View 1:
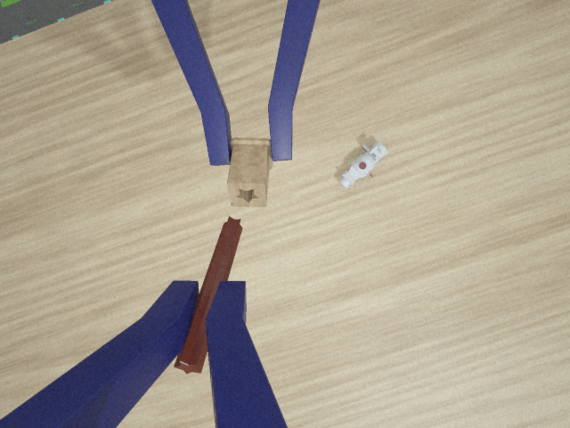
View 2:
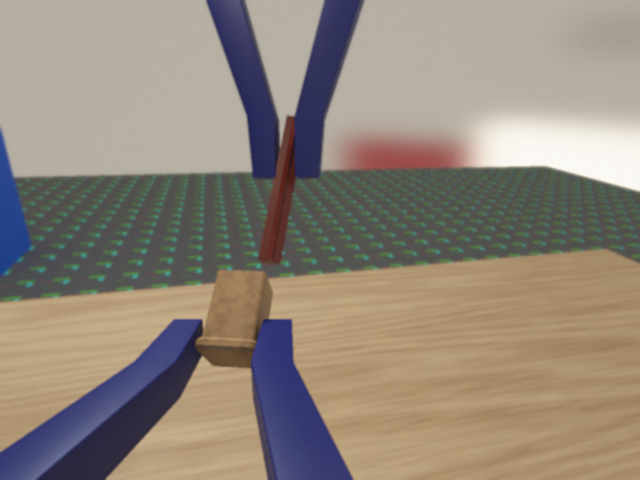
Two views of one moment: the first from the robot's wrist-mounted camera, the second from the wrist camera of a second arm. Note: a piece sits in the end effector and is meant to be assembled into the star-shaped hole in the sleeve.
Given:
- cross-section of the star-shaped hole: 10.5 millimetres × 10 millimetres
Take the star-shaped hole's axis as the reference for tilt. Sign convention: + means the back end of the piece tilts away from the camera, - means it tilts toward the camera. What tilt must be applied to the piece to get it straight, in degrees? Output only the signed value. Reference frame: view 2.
+14

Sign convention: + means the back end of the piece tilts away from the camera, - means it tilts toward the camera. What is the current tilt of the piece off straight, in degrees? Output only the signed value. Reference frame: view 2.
-14

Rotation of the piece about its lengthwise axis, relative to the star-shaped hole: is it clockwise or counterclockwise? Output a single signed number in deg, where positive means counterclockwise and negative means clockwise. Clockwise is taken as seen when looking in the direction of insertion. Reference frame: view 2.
-13

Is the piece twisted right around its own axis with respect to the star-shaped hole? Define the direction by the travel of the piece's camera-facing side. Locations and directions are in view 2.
no

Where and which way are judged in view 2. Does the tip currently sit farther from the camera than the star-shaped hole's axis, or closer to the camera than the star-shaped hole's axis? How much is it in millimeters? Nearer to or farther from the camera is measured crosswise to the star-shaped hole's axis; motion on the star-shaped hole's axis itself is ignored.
3.3 mm farther

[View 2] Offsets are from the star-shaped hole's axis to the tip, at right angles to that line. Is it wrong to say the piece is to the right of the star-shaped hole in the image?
No
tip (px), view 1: (233, 223)
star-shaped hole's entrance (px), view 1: (247, 195)
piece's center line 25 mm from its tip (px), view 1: (219, 268)
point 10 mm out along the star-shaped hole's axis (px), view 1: (245, 214)
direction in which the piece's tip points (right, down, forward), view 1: [0.11, -0.66, 0.74]
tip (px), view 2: (268, 262)
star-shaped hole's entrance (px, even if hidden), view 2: (246, 282)
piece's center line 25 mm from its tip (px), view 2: (280, 200)
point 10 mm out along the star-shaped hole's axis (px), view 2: (251, 257)
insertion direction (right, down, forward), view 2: [-0.07, 0.83, -0.55]
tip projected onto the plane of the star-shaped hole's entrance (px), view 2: (264, 289)
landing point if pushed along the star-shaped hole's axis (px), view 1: (236, 202)
